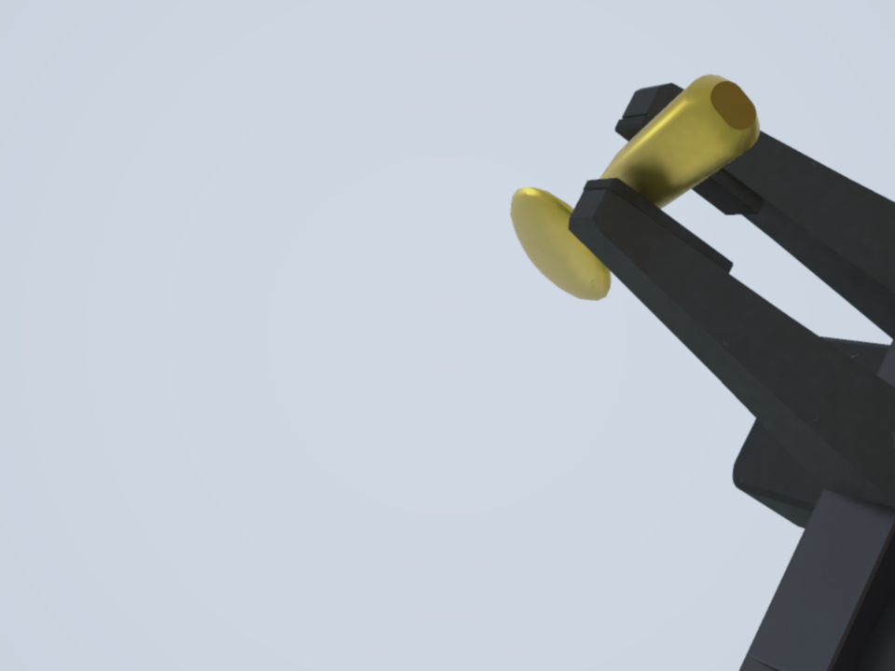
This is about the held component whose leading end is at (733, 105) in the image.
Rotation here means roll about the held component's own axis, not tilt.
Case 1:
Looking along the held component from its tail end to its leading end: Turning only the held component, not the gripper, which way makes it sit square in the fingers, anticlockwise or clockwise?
clockwise

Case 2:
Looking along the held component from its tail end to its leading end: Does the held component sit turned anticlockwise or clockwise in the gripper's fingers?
anticlockwise

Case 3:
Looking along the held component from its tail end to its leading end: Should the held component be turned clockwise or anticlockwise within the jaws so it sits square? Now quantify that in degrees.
clockwise, 22 deg

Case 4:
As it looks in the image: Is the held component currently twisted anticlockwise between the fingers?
no
